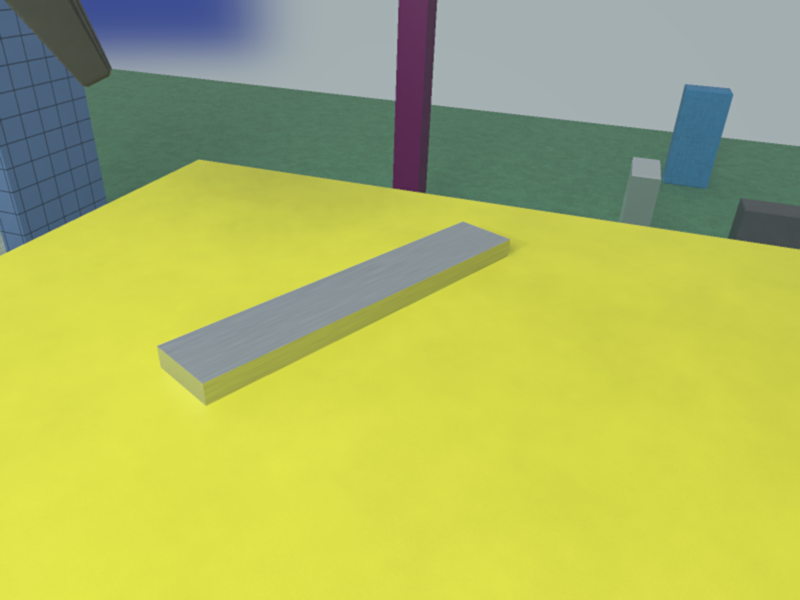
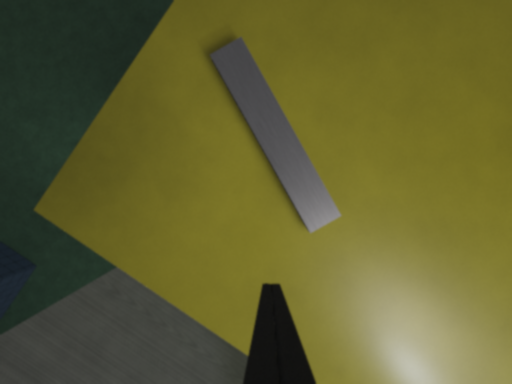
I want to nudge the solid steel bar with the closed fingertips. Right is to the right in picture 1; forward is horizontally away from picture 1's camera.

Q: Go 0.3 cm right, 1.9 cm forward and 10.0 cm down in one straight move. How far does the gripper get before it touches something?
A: All the way
